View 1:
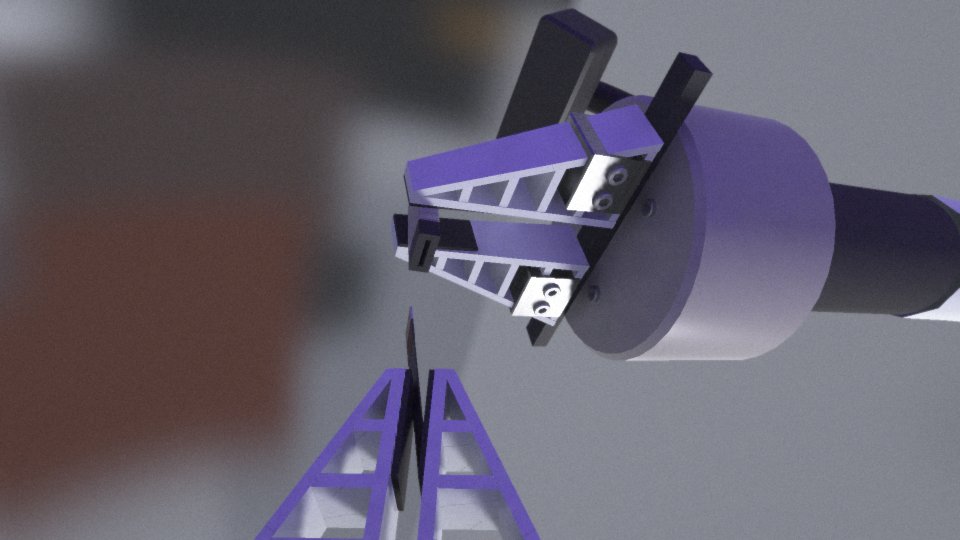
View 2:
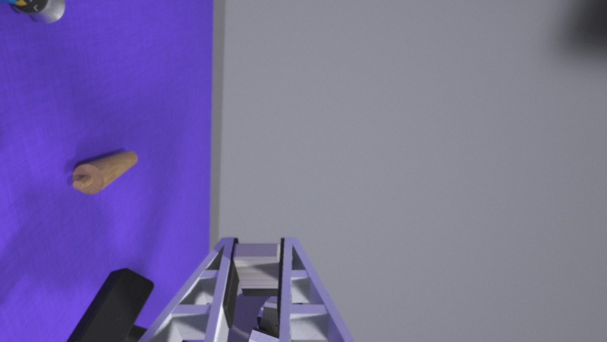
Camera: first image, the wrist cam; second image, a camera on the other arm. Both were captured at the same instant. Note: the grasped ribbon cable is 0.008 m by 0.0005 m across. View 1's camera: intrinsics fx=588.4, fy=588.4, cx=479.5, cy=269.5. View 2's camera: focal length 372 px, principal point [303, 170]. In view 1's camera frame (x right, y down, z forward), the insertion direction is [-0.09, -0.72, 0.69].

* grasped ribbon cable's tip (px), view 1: [408, 320]
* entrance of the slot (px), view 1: [424, 253]
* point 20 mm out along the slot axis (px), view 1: [426, 318]
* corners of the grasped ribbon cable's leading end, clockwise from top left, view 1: [409, 306], [411, 306], [407, 333], [405, 333]
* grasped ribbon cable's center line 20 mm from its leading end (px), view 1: [415, 388]
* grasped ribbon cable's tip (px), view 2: [276, 303]
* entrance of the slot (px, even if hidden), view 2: [263, 288]
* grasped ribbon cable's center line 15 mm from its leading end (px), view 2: [271, 319]
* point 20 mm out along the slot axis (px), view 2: [267, 313]
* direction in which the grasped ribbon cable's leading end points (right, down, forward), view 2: [0.17, -0.68, -0.71]
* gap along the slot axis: 18.9 mm
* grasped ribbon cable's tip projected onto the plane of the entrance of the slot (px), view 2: [272, 279]
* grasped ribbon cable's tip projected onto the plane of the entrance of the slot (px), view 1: [408, 260]
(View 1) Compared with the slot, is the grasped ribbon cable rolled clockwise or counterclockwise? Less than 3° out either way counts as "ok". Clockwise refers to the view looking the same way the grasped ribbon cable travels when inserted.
counterclockwise
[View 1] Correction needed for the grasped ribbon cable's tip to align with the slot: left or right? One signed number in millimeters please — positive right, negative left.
+3.8
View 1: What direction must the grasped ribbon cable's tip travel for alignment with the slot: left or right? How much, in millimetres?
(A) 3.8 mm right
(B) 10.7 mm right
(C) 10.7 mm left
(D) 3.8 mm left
A
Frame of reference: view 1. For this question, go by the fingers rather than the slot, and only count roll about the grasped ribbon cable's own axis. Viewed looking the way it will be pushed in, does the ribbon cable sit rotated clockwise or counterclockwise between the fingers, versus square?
clockwise
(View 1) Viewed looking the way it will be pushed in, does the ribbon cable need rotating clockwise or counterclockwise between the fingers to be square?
counterclockwise
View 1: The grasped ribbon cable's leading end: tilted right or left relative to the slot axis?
left
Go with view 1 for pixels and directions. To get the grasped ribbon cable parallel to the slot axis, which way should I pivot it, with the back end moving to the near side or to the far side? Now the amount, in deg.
far side, 9°
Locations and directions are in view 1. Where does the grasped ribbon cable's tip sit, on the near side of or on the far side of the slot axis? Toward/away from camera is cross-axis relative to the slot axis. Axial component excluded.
far side
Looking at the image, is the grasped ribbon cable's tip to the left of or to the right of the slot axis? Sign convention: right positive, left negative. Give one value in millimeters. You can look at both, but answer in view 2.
+3.5
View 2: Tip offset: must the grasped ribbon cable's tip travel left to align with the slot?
yes
